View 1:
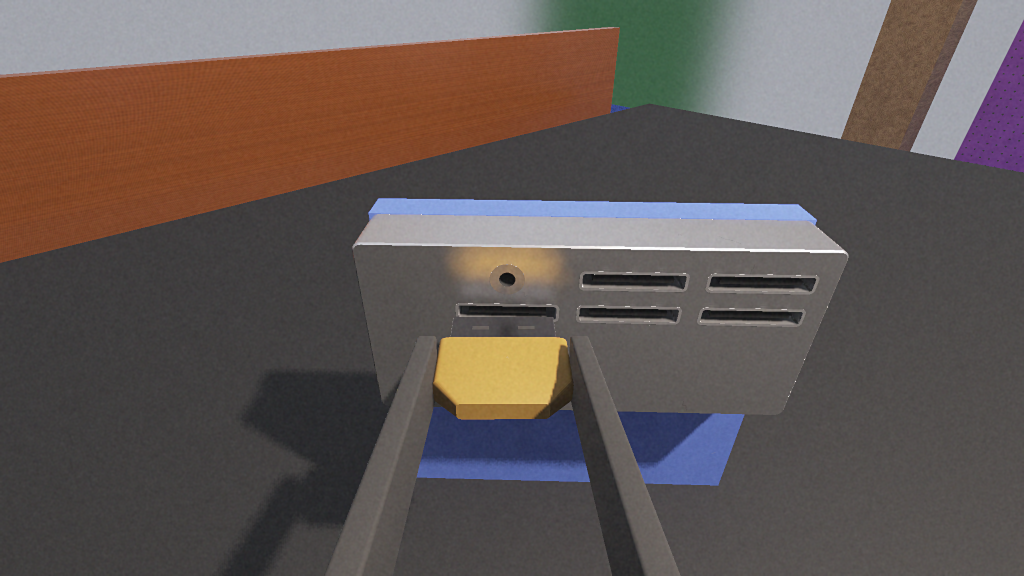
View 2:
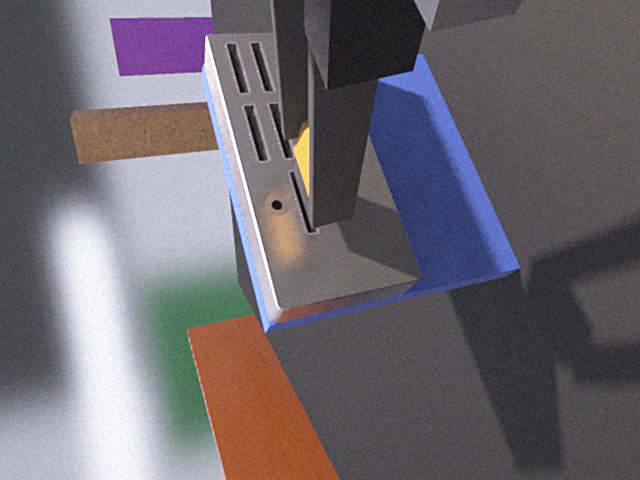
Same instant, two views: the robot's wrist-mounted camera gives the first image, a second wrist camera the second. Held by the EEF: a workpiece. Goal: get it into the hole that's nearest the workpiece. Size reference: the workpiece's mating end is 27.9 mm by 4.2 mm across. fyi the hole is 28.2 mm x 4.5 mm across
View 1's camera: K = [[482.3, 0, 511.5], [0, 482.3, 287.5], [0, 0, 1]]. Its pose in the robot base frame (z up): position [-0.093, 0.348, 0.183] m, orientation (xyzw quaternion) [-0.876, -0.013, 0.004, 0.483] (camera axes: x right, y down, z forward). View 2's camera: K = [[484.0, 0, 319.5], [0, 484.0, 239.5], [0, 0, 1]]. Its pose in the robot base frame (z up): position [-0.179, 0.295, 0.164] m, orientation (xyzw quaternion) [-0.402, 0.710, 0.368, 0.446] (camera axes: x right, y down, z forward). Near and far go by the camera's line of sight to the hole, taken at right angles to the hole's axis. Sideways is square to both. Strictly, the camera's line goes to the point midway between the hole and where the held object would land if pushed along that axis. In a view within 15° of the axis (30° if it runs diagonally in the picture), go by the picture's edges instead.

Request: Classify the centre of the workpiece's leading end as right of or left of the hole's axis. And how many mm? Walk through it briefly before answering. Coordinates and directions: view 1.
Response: Leading end at (503, 322), hole at (507, 312)
Gap along the axis ≈ 4.7 mm
Pushed straight in, it lands at (504, 312)
Its miss has a component of 3.2 px left
Scale that way ≈ 3.47 px/mm
Offset = 3.2 / 3.47 = 0.9 mm
Answer: 0.9 mm left
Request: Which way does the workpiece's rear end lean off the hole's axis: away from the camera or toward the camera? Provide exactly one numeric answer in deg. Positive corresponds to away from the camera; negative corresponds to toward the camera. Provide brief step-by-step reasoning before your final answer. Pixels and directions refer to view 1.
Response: Leading end at (503, 322)
30 mm back along its center line: (503, 402)
If it were straight, that would be at (497, 400)
The difference has a component of 1.9 px away from the camera
At about 3.15 px/mm, that's 1.9 / 3.15 = 0.6 mm
Its rear end leans asin(0.6 / 30) = 1° that way, so its leading end points toward the camera
Answer: 1
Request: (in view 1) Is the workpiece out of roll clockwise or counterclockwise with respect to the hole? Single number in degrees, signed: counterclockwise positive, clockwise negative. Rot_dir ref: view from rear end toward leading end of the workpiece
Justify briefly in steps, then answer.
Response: Across its leading end, its midline runs from (453, 322) to (553, 322)
Matched to the hole, that would run from (453, 322) to (553, 322)
So it's rolled about 0°
Answer: 0
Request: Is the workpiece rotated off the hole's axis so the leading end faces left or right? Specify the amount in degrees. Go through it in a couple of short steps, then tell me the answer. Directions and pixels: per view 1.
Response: Leading end at (503, 322)
30 mm back along its center line: (503, 402)
If it were straight, that would be at (497, 400)
The difference has a component of 5.4 px right
At about 4.38 px/mm, that's 5.4 / 4.38 = 1.2 mm
Its rear end leans asin(1.2 / 30) = 2° that way, so its leading end points left
Answer: 2° left
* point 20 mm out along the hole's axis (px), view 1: (504, 358)
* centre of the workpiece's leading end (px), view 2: (306, 197)
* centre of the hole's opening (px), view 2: (303, 201)
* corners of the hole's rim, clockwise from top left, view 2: (289, 172), (299, 170), (318, 231), (307, 233)
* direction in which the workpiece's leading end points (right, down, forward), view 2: [-0.25, 0.44, 0.86]
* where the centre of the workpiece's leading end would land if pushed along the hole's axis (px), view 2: (304, 203)
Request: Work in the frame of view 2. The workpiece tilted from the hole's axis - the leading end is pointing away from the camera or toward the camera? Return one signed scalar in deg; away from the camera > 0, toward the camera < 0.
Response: -3
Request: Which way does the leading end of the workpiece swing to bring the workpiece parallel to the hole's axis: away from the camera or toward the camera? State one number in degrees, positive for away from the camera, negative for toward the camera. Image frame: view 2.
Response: 3
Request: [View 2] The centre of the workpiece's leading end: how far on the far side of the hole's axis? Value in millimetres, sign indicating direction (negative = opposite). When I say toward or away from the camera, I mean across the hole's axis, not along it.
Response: -0.7
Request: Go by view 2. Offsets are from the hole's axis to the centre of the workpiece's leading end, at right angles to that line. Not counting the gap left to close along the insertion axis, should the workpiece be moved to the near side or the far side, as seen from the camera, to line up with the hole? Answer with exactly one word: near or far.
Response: far
